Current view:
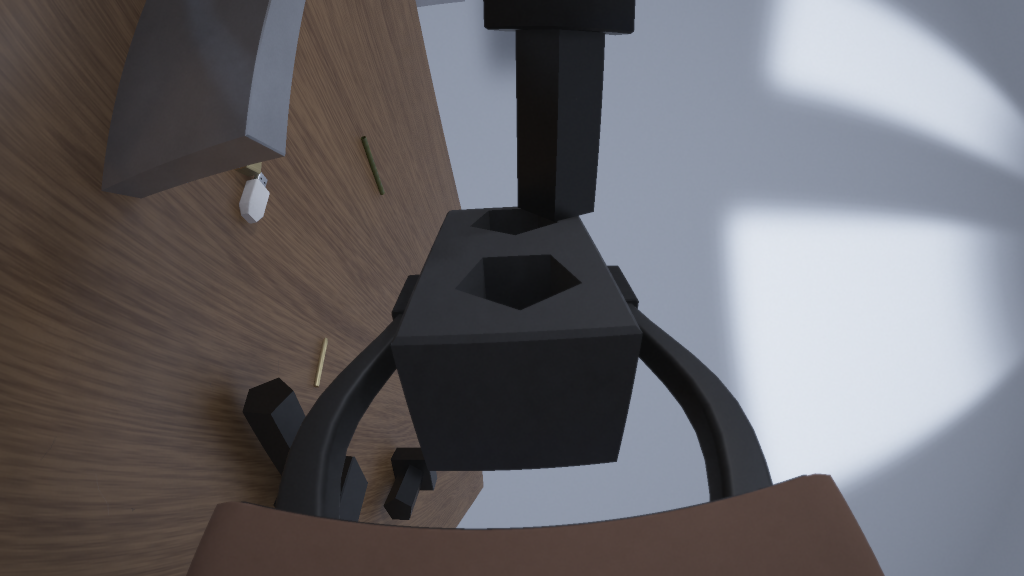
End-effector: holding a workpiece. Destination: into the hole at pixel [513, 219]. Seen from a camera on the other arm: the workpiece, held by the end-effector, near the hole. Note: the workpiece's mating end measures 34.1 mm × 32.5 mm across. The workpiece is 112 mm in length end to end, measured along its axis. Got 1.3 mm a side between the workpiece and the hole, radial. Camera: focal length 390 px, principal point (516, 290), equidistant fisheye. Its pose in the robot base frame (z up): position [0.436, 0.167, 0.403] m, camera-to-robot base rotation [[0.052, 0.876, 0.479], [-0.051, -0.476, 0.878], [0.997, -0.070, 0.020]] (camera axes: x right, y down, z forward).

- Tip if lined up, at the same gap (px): (513, 213)
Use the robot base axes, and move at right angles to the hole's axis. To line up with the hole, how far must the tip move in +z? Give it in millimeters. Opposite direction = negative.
-20
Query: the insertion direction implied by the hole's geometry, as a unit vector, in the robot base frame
[1.00, 0.00, -0.01]
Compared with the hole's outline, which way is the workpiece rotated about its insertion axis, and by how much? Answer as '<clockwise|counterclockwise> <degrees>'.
clockwise 9
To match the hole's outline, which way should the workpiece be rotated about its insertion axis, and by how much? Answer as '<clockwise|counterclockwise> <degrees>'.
counterclockwise 9
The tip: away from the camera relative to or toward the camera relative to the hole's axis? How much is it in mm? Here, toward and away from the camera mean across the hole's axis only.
12 mm away
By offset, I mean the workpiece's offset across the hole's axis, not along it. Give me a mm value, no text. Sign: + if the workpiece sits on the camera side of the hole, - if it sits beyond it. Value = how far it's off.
-12
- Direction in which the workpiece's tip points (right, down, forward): [0.01, 0.80, 0.60]
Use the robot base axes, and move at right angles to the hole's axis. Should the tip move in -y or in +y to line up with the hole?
-y
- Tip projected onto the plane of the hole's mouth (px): (556, 210)
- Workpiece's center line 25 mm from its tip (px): (558, 152)
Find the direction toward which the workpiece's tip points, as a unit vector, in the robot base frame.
[0.99, 0.15, -0.03]
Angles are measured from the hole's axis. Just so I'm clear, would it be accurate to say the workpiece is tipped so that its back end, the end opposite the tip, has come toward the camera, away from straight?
Yes
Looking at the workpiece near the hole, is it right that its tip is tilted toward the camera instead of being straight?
No
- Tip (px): (556, 204)
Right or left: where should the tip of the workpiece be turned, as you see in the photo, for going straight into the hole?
right
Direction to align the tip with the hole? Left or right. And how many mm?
19 mm left
